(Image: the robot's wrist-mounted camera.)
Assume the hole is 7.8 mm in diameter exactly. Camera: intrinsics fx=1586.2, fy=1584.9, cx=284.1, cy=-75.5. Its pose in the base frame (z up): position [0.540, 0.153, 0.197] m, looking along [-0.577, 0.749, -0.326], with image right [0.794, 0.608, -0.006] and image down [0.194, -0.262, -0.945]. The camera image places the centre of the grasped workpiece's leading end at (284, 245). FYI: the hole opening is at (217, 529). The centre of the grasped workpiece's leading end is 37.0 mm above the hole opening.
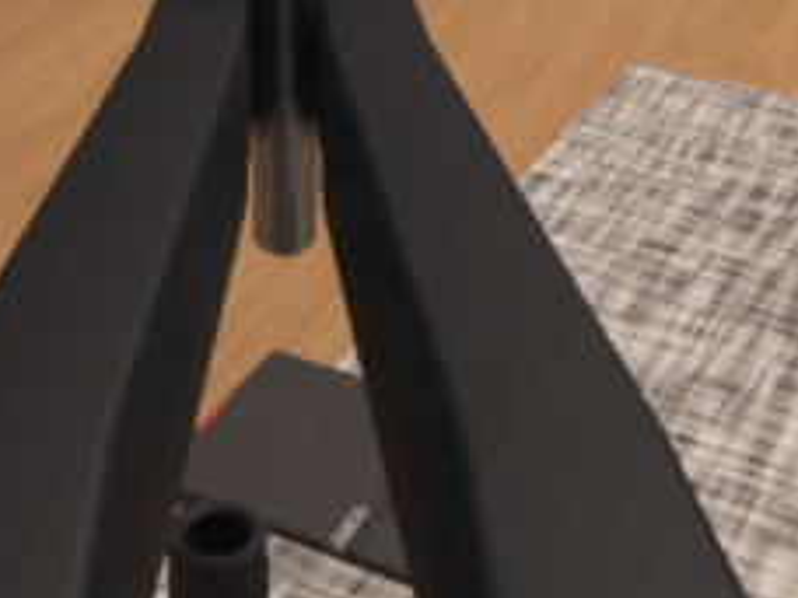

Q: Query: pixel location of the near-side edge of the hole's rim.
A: (216, 552)
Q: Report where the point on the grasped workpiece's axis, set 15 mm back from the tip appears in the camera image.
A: (284, 125)
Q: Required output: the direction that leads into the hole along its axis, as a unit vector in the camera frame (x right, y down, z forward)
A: [0.01, 0.95, 0.33]
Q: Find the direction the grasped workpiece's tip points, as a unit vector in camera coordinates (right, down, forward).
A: [0.00, 0.93, 0.37]
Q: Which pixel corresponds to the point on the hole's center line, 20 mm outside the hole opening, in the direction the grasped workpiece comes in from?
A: (213, 383)
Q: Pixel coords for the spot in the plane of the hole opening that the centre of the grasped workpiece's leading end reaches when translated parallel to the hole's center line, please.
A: (286, 520)
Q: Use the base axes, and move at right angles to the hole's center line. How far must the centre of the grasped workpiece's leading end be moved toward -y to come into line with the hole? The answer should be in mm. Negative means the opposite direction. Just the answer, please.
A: 6.0
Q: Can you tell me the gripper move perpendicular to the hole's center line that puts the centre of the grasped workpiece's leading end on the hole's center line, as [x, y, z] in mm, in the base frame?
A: [-5.6, -6.0, 0.0]
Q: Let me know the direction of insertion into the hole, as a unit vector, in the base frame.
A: [0.00, 0.00, -1.00]
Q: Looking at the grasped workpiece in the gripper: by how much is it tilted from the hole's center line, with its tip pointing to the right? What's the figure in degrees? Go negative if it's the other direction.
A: 0
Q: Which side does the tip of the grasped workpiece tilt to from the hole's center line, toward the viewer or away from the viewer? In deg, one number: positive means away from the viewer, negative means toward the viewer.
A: 3
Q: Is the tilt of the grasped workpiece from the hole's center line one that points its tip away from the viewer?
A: Yes
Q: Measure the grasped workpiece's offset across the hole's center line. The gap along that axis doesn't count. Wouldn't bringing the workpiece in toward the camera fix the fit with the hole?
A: Yes
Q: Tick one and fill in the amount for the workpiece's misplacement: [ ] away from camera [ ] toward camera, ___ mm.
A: Away from camera, 1.1 mm
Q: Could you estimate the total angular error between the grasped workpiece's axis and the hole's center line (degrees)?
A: 3
